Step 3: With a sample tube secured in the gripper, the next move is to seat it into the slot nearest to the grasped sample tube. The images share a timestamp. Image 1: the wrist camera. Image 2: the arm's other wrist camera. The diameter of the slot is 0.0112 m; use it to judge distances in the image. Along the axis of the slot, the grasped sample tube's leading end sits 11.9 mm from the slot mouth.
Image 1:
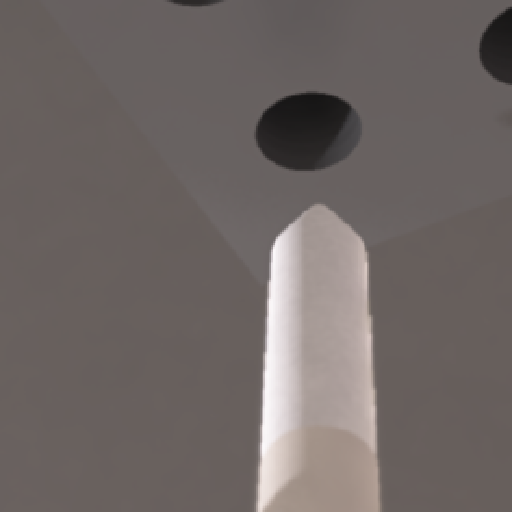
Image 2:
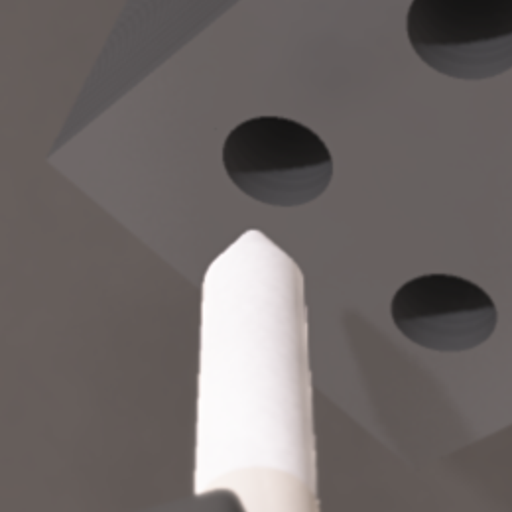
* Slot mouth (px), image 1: (308, 132)
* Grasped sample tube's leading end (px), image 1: (319, 214)
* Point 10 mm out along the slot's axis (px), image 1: (316, 201)
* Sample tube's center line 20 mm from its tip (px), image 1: (319, 333)
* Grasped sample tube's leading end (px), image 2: (253, 240)
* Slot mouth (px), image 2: (277, 162)
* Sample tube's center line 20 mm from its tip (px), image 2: (254, 367)
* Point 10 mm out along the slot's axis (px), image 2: (256, 227)
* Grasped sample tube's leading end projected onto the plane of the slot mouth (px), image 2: (279, 163)
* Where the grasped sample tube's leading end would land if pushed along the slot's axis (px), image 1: (309, 131)
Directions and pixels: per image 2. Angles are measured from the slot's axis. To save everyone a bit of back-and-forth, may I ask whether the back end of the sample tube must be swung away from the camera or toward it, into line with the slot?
Away
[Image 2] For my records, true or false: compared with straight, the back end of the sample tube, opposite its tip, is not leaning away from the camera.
True
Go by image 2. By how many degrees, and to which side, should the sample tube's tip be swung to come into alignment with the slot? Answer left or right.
9.6 degrees, right
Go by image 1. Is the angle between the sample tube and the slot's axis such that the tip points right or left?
Right
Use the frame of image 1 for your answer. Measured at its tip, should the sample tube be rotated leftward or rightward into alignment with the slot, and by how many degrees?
Leftward, 3.3°
